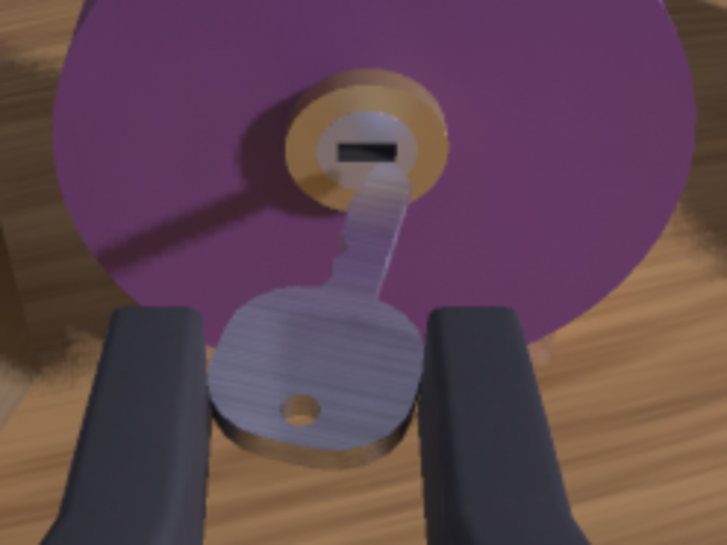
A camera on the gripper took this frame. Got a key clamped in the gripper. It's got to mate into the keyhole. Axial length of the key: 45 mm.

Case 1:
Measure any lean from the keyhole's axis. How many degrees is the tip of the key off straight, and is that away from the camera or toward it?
1.9°, away from the camera
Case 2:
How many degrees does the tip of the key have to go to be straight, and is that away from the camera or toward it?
1.9°, toward the camera
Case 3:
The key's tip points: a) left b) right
b
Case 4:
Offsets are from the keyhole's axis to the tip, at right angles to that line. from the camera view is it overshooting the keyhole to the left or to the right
to the right
